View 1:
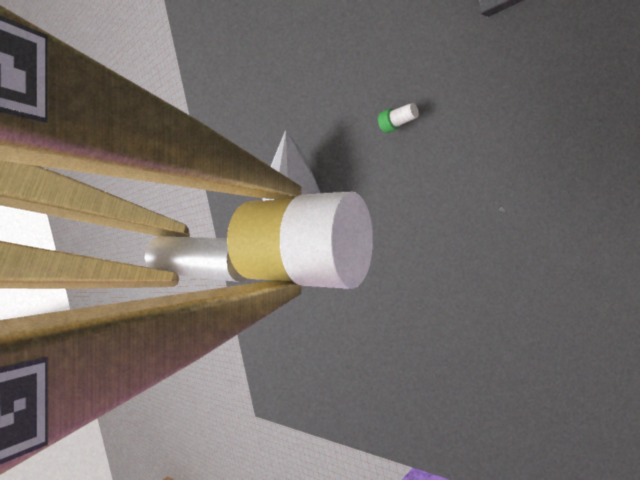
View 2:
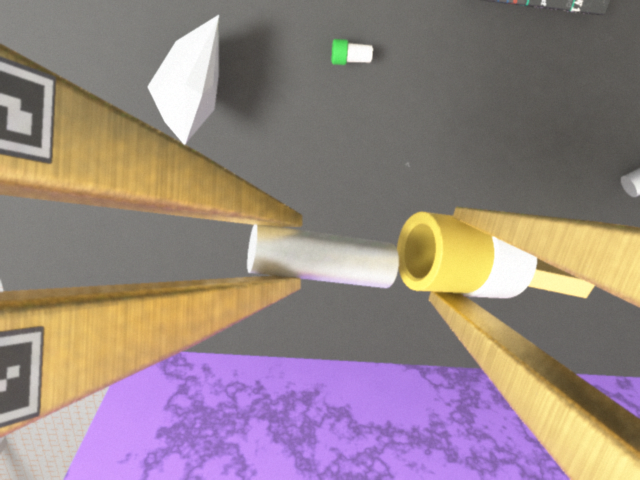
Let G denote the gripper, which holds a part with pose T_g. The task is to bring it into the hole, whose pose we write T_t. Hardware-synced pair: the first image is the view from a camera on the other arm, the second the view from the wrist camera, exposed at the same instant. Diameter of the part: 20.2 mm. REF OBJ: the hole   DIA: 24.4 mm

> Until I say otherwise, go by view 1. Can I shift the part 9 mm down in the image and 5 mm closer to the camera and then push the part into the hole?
No. That move goes the wrong way. Tilt the part's back end 5° closer to the camera, pivoting on its tip. Move the part 9 mm up in the image and 5 mm closer to the camera. Then slide it straight in.
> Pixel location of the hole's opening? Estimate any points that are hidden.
(252, 239)
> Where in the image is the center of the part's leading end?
(242, 260)
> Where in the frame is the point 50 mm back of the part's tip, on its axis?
(174, 255)
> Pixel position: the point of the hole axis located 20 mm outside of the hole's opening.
(219, 239)
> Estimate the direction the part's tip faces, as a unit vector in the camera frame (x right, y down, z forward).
[0.83, 0.02, -0.56]
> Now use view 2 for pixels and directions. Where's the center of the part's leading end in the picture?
(387, 265)
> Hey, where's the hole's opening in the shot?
(417, 250)
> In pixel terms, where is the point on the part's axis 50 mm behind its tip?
(278, 251)
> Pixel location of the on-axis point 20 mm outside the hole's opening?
(377, 247)
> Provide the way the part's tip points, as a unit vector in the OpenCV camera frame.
[0.95, 0.13, 0.29]
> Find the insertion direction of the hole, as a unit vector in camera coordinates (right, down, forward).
[0.93, 0.08, 0.36]
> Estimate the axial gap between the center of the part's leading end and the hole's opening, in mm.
10 mm
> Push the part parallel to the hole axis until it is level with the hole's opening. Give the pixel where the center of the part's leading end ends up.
(406, 266)
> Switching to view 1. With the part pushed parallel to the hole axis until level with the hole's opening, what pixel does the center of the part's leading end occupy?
(259, 260)
